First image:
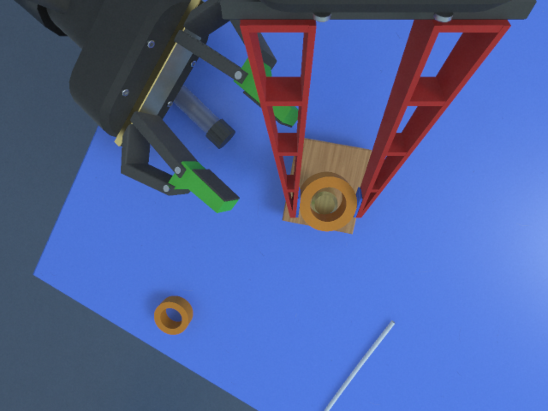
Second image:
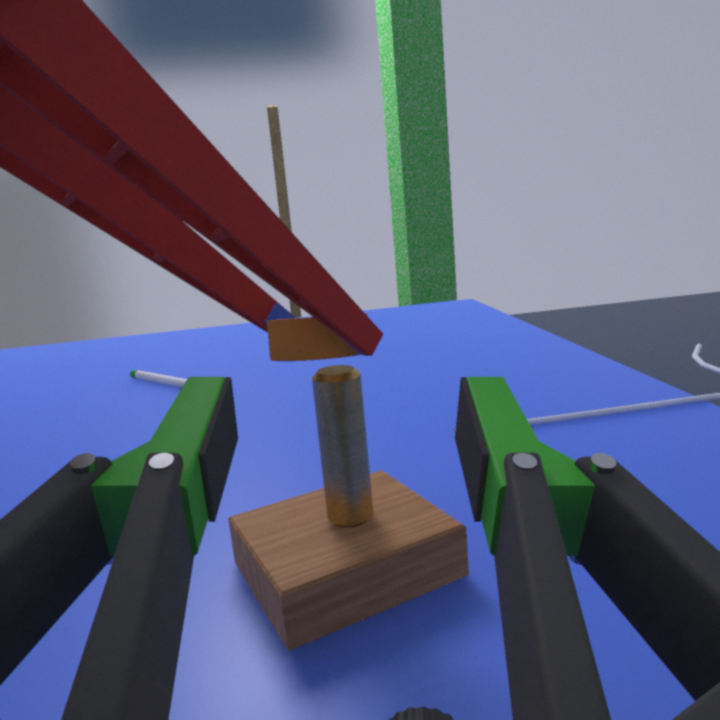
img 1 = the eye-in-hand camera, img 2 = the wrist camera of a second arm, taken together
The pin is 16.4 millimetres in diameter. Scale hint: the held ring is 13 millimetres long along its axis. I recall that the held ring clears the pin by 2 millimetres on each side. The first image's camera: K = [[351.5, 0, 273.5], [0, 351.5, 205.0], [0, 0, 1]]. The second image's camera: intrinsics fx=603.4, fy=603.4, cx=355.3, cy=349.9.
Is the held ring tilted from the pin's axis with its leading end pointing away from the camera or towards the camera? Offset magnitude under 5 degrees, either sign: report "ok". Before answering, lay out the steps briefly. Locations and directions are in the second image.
If it were straight, the held ring would be seen about 77° from end-on
It's seen about 86° from end-on
Its back end leans 86 - 77 = 9° away from the camera, so its leading end points towards the camera
Final answer: towards

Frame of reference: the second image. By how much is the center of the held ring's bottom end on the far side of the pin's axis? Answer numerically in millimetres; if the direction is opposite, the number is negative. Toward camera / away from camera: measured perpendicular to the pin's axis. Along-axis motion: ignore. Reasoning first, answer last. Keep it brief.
Leading end at [320, 355], pin at [335, 369]
Gap along the axis ≈ 5.8 mm
Pushed straight on, it lands at [322, 373]
Its miss has a component of 2.2 px towards the camera
Scale that way ≈ 0.77 px/mm
Offset = 2.2 / 0.77 = 2.9 mm
Final answer: -2.9

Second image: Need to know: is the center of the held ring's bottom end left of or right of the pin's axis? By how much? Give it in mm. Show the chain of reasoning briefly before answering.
Leading end at [320, 355], pin at [335, 369]
Gap along the axis ≈ 5.8 mm
Pushed straight on, it lands at [322, 373]
Its miss has a component of 13.8 px left
Scale that way ≈ 3.05 px/mm
Offset = 13.8 / 3.05 = 4.5 mm
Final answer: left, 4.5 mm

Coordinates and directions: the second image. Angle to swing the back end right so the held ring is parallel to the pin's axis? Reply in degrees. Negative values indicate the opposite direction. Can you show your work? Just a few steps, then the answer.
Leading end at [320, 355]
10 mm back along its center line: [317, 325]
If it were straight, that would be at [317, 325]
The difference has a component of 0.8 px right
At about 3.12 px/mm, that's 0.8 / 3.12 = 0.3 mm
Its back end leans asin(0.3 / 10) = 2° that way, so its leading end points left
Final answer: -2
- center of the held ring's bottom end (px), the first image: [325, 198]
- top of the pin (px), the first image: [324, 205]
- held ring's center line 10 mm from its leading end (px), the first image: [327, 203]
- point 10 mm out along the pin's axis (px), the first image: [325, 208]
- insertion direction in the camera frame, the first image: [0.12, -0.20, 0.97]
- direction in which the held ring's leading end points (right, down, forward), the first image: [0.00, -0.31, 0.95]
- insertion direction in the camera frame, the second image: [0.09, 0.97, 0.22]
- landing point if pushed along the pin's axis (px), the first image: [324, 196]
